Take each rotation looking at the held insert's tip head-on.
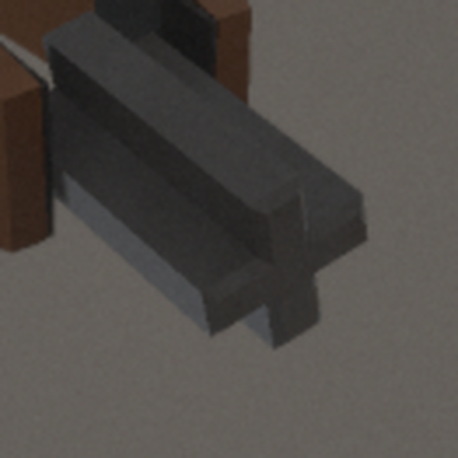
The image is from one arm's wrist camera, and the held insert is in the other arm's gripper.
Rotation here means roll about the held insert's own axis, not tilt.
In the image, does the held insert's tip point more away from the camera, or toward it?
toward
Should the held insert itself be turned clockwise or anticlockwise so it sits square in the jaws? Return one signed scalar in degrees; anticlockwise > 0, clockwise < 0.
-11
